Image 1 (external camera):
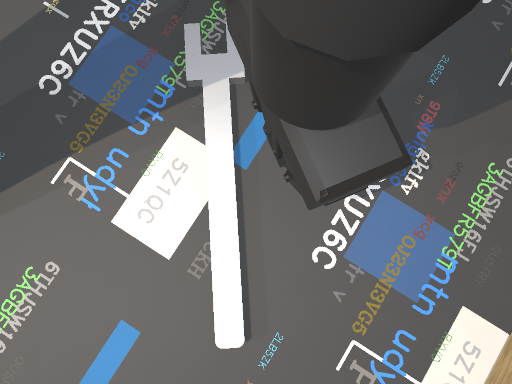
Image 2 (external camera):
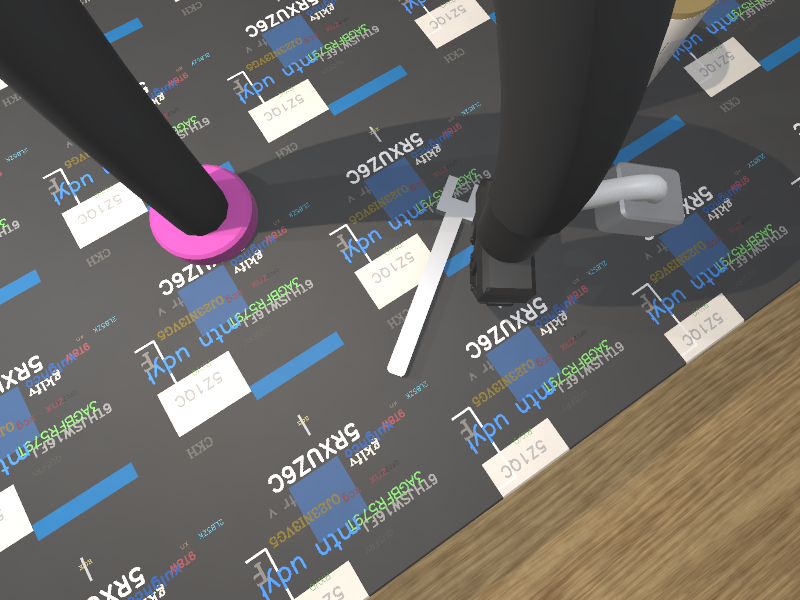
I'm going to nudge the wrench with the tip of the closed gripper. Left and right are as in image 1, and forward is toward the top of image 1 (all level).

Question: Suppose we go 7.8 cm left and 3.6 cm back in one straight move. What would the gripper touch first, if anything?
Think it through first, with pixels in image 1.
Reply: Path of the gripper's tip: (290, 144) to (154, 205)
Height above the table: 0.4 cm to 0.4 cm
After 2.1 cm, a finger hits the wrench at (232, 147).
Answer: The wrench
